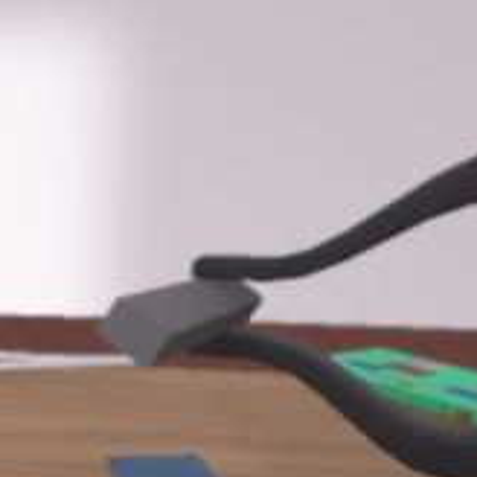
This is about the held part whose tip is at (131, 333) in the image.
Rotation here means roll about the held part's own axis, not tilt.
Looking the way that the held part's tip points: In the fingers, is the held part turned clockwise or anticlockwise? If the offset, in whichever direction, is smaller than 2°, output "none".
anticlockwise
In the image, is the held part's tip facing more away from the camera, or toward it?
toward
